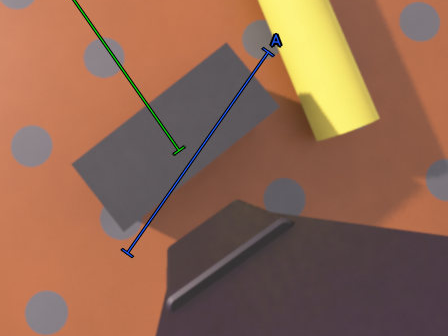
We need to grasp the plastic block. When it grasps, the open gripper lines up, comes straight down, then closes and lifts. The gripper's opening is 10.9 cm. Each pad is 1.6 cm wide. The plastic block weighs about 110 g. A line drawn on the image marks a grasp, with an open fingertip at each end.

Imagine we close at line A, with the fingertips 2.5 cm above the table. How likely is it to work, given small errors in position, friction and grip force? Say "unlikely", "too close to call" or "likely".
likely
